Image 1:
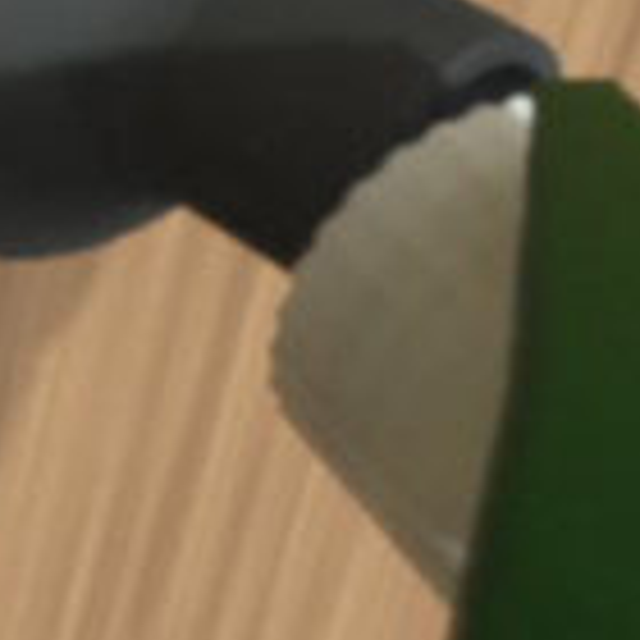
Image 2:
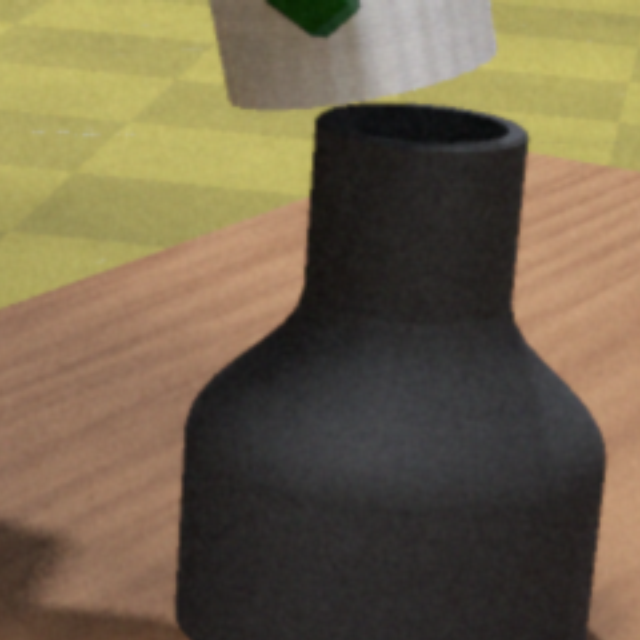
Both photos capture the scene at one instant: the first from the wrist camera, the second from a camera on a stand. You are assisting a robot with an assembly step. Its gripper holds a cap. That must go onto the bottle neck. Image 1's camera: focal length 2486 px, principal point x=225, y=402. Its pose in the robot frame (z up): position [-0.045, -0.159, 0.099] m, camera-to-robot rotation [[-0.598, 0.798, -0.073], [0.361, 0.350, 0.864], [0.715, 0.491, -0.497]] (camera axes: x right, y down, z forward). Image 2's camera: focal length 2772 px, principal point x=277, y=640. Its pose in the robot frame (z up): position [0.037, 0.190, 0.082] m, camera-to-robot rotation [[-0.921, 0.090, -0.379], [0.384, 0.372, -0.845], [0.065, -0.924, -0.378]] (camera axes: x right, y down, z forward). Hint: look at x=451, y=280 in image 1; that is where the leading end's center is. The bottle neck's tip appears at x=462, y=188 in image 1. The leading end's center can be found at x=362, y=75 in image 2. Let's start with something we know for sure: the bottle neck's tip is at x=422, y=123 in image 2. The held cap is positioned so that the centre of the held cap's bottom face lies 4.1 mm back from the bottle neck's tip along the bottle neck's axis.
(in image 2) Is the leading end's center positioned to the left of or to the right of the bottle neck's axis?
Left
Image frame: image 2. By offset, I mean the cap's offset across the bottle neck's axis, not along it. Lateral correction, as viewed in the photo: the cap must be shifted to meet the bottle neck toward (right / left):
Right
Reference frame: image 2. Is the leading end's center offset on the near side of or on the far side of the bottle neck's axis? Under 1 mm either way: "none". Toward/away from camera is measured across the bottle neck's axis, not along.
none
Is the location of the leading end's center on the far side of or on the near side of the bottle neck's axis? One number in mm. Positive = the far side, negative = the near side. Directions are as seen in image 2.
-1
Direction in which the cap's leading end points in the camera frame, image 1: [-0.52, -0.62, 0.59]
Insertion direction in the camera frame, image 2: [-0.06, 0.92, 0.38]
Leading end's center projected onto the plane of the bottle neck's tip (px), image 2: x=358, y=120
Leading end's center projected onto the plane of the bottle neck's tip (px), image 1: x=397, y=247
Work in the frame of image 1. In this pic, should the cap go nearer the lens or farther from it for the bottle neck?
Farther
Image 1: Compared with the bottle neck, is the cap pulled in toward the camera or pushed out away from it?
Pulled in
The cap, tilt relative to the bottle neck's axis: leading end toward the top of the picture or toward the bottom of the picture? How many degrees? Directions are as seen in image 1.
11° up
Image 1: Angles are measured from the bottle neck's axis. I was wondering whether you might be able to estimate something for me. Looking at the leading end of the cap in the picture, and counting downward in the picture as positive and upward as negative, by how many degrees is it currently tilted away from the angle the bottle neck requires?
-11°
